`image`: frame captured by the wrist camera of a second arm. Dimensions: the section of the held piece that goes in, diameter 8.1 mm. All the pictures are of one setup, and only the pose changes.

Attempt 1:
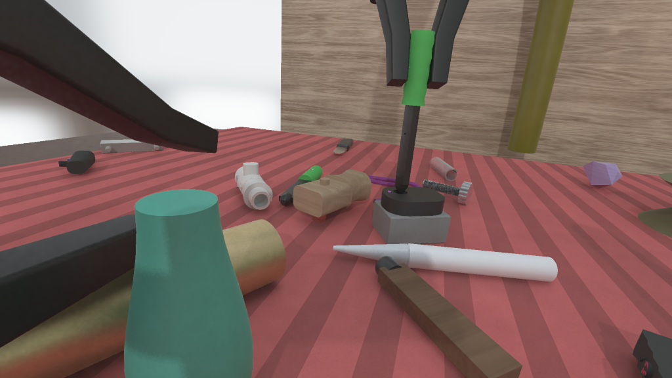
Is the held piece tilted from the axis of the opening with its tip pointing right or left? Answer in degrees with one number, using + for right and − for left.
0
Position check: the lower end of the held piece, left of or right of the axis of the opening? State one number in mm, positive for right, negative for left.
0
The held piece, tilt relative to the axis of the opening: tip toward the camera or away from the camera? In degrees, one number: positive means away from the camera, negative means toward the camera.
0
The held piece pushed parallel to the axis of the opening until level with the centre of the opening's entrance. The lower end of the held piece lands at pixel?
[400, 192]

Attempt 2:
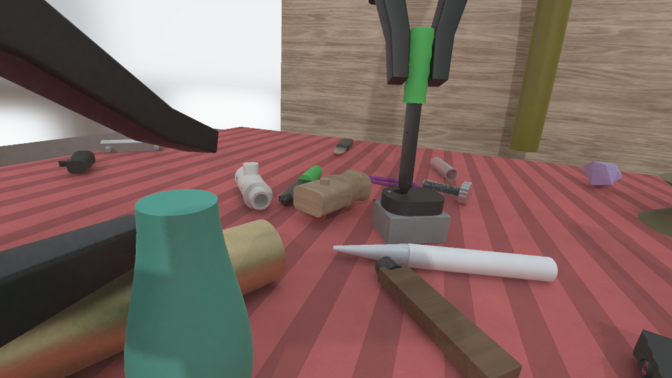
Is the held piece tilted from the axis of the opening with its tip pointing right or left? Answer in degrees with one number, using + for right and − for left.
2
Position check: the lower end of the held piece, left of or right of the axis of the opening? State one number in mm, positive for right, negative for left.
2
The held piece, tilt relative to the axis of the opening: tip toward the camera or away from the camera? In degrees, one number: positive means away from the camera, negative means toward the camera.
-2
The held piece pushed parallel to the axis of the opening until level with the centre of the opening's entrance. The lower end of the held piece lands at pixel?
[403, 194]

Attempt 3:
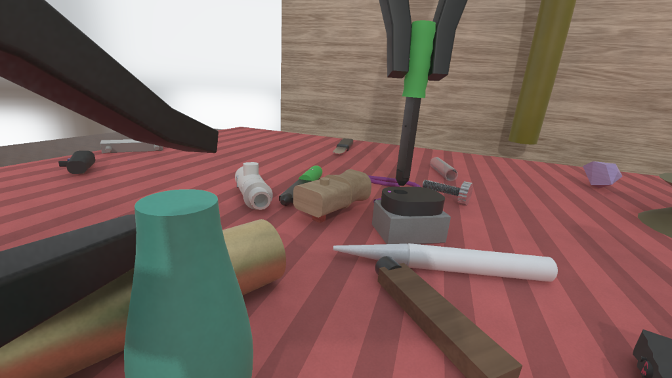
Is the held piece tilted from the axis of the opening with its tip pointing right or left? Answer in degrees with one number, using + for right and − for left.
0
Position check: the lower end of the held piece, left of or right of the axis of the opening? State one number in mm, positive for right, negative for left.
0
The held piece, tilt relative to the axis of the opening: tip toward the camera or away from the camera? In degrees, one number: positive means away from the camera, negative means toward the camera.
0
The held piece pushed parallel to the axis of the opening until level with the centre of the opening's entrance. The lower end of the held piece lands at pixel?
[400, 191]

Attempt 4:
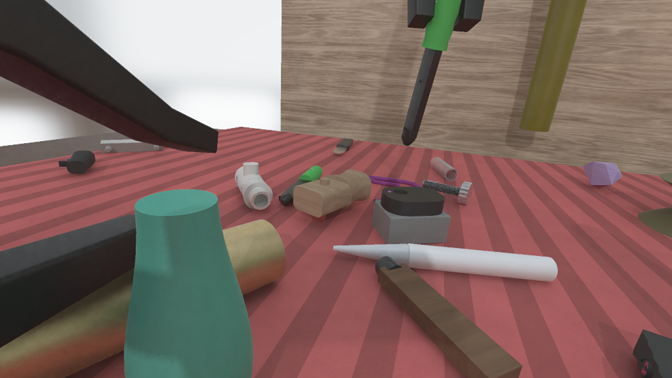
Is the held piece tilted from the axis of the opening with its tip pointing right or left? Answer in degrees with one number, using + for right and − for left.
-8
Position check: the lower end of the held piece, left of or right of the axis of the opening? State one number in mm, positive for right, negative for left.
0
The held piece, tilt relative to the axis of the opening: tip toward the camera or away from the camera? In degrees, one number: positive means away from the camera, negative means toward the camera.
10
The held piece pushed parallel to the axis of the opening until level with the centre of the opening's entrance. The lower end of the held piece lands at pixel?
[399, 192]

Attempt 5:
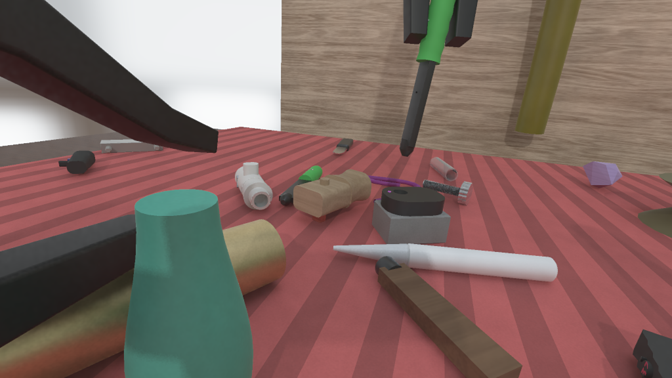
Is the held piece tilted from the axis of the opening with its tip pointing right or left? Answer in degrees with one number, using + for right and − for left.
-6
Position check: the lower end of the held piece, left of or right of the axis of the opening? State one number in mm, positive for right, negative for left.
0
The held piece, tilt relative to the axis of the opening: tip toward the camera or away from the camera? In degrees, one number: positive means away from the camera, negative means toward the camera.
-6
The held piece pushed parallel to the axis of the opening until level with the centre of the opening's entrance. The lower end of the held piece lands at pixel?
[399, 194]
